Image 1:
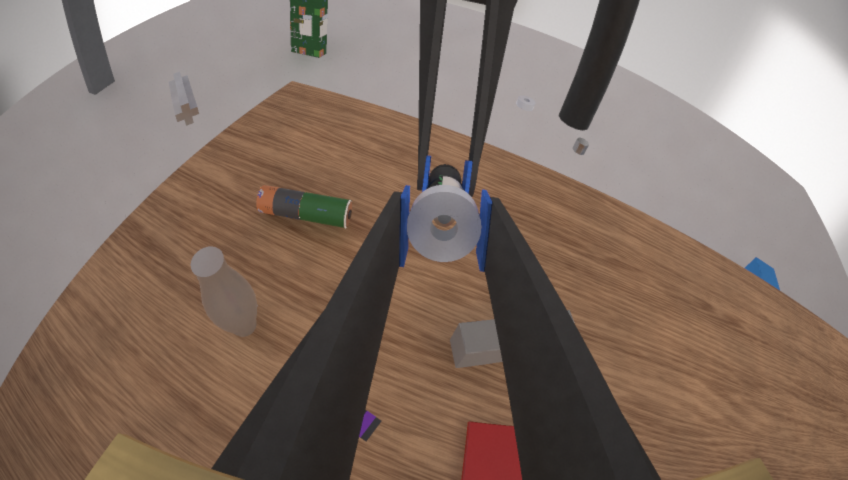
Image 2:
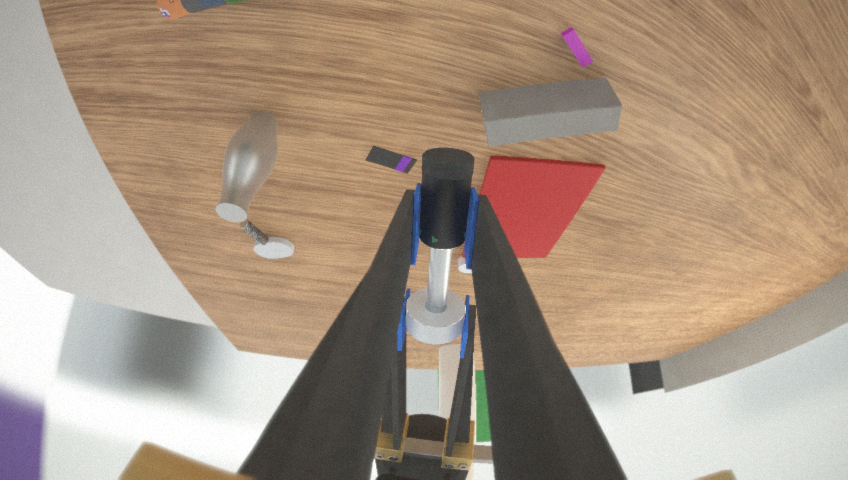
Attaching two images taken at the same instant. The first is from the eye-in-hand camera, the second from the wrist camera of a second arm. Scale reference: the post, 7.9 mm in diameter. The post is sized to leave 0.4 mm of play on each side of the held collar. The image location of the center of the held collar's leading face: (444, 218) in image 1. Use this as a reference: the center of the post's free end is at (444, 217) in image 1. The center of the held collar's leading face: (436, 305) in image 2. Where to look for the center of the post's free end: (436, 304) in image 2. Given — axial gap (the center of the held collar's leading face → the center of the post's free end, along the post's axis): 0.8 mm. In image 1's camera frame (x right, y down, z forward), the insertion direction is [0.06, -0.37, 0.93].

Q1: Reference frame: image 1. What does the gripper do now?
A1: It's lined up and straight, so push it straight on.
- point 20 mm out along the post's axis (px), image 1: (444, 239)
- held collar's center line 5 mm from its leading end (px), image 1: (444, 223)
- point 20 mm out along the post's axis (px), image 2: (433, 339)
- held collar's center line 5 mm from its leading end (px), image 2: (435, 315)
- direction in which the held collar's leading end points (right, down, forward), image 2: [0.06, -0.85, -0.52]
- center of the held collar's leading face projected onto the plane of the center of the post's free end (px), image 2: (436, 304)
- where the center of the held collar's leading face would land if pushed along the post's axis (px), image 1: (444, 217)
